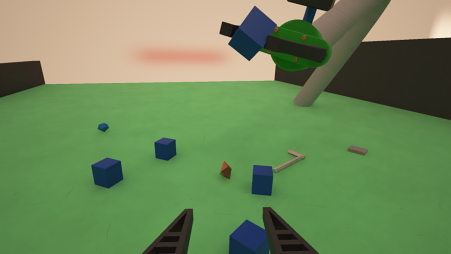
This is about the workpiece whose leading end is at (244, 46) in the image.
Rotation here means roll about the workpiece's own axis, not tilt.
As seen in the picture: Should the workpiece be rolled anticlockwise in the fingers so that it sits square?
Yes
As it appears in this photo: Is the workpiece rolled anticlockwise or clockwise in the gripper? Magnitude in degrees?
Clockwise, 32 degrees
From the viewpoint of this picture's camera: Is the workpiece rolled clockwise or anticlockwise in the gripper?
Clockwise
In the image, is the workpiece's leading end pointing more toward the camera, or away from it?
Toward
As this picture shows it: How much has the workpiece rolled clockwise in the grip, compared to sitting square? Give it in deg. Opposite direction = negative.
32
